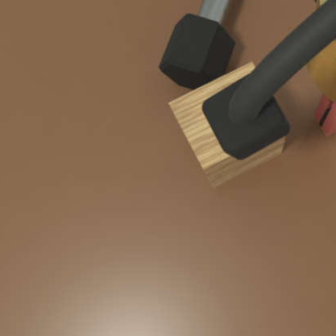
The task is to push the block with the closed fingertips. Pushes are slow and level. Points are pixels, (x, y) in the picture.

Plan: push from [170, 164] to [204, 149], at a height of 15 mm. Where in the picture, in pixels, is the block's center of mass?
[230, 130]

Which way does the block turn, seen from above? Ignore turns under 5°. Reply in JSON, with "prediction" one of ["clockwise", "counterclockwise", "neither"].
{"prediction": "neither"}
